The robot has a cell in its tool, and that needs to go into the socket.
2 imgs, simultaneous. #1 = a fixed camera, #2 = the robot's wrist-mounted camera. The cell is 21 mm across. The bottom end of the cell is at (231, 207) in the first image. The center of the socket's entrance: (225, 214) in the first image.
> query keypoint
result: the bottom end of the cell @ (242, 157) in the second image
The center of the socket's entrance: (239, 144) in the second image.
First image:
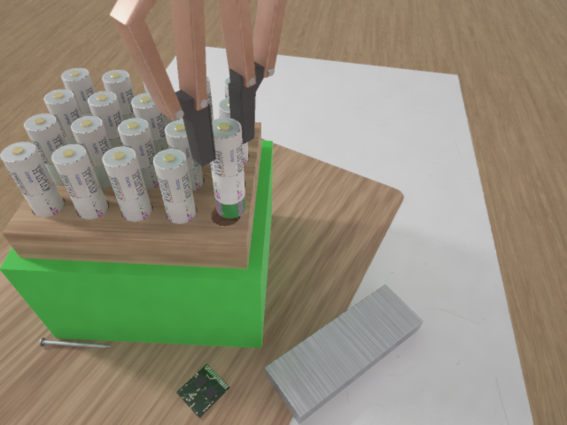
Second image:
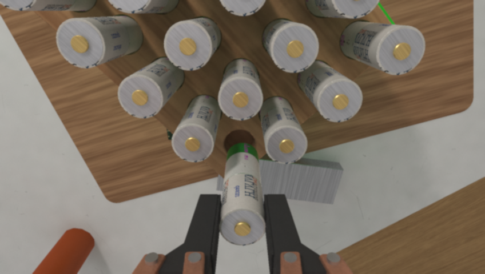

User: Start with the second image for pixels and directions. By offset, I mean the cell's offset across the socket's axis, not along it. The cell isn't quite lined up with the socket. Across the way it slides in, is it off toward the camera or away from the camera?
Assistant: away
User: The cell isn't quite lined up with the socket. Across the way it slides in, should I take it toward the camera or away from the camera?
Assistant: toward
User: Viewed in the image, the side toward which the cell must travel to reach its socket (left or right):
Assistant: Left
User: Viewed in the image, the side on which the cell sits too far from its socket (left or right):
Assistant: Right
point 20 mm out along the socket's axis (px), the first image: (223, 195)
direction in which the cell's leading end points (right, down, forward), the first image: [-0.03, 0.68, 0.74]
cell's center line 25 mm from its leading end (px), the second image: (242, 176)
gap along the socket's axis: 9.4 mm
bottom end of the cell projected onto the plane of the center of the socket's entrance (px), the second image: (242, 150)
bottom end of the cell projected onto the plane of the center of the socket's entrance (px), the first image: (231, 216)
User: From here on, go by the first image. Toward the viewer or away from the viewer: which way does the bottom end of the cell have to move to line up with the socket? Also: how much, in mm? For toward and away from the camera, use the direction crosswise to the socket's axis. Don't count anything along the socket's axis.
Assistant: 2.9 mm away
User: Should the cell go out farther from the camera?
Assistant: Yes
